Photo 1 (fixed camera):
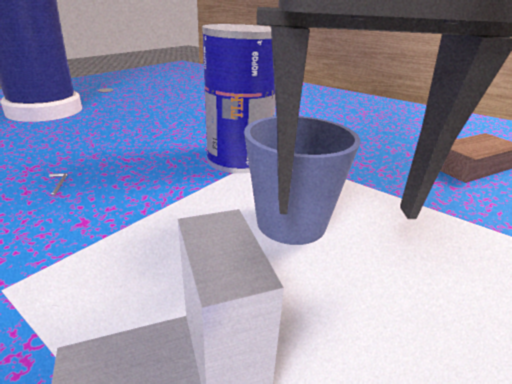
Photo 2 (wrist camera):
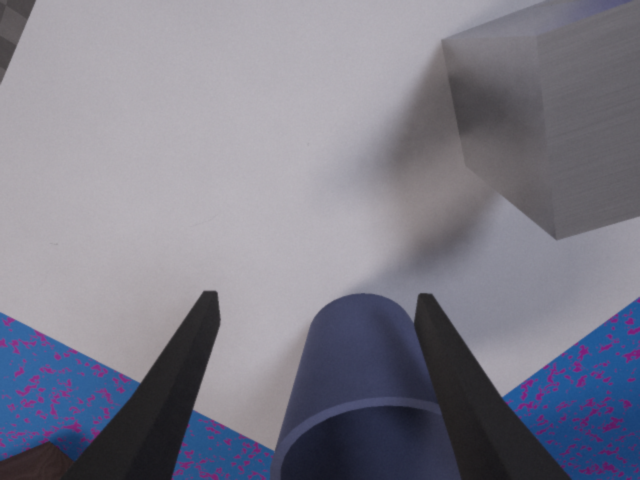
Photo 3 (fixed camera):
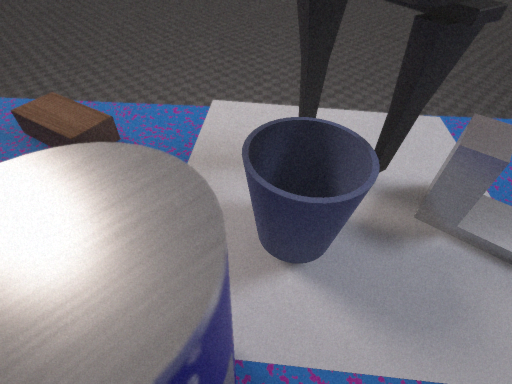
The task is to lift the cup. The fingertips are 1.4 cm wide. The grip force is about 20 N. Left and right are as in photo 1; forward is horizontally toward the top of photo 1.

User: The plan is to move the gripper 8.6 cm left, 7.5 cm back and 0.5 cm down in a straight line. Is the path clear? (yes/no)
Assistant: no
